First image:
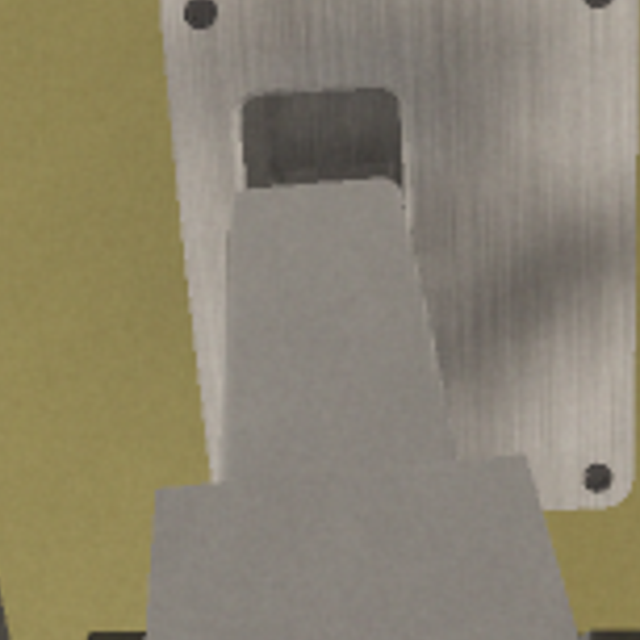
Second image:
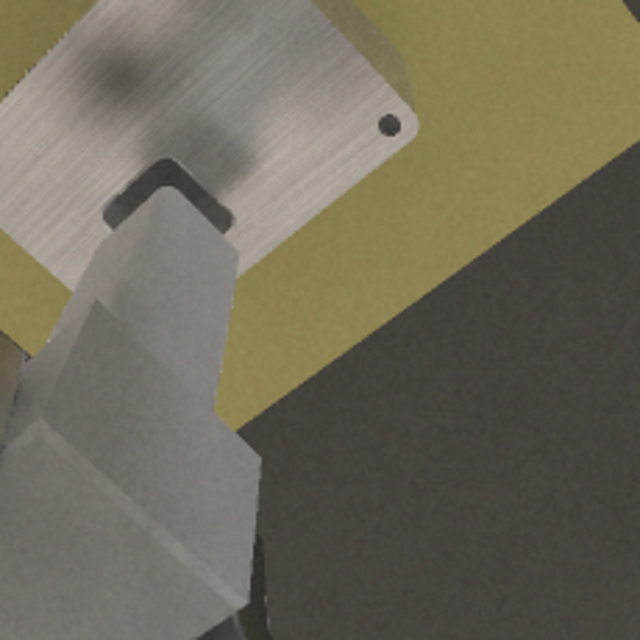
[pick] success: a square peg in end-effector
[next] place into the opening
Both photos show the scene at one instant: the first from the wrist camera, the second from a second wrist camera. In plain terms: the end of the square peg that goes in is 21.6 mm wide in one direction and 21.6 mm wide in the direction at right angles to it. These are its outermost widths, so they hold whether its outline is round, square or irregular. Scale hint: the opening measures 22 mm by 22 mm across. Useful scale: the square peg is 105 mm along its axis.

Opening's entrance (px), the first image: (322, 169)
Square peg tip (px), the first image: (319, 262)
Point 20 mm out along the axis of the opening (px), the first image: (316, 211)
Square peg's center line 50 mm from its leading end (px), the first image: (339, 472)
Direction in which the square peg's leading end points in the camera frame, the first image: [-0.16, -0.62, 0.76]
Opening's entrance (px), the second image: (166, 220)
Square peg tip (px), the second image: (167, 255)
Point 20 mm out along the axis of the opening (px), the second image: (151, 262)
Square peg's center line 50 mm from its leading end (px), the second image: (127, 368)
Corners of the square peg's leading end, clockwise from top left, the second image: (90, 251), (168, 180), (245, 258), (167, 326)
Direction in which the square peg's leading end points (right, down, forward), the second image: [0.09, -0.50, 0.86]
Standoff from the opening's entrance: 24 mm
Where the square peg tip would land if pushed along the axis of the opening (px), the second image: (183, 205)
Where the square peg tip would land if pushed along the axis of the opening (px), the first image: (326, 207)
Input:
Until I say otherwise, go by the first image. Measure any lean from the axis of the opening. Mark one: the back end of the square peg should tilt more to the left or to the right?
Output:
left
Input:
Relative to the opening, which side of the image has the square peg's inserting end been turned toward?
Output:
Left
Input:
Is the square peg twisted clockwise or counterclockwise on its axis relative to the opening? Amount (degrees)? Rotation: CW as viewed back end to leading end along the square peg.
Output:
0 deg
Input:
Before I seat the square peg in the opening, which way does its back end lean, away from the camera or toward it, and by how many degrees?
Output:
Away from the camera, by 5 degrees.
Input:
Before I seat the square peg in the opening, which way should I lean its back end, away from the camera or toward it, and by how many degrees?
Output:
Toward the camera, by 5 degrees.
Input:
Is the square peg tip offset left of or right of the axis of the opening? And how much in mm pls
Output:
Right, 1 mm
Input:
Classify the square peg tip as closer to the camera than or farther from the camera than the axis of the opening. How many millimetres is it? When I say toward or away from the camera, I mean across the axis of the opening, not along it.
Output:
Farther, 5 mm
